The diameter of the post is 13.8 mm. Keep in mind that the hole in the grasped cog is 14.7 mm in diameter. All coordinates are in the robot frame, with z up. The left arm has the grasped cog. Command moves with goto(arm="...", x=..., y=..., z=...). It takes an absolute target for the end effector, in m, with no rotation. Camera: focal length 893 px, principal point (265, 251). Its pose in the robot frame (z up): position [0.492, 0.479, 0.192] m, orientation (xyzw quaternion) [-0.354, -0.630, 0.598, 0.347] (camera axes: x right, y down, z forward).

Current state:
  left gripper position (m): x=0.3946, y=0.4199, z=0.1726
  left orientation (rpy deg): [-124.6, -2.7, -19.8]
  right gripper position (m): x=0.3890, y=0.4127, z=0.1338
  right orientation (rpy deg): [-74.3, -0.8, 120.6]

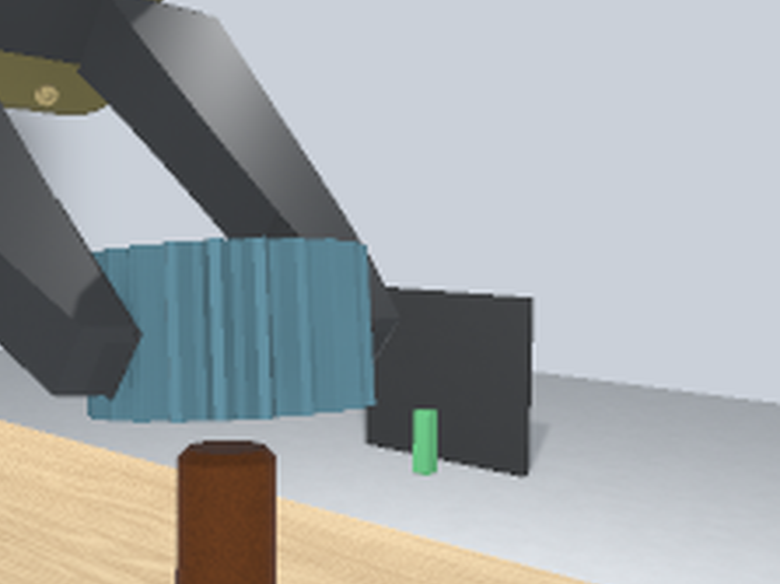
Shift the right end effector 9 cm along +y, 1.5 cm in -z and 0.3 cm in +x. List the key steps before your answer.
Now at x=0.3890, y=0.4127, z=0.1338
Move by x=0.0030, y=0.0900, z=-0.0150
x: 0.3890 + 0.0030 = 0.3920
y: 0.4127 + 0.0900 = 0.5027
z: 0.1338 - 0.0150 = 0.1188
Answer: goto(arm="right", x=0.3920, y=0.5027, z=0.1188)
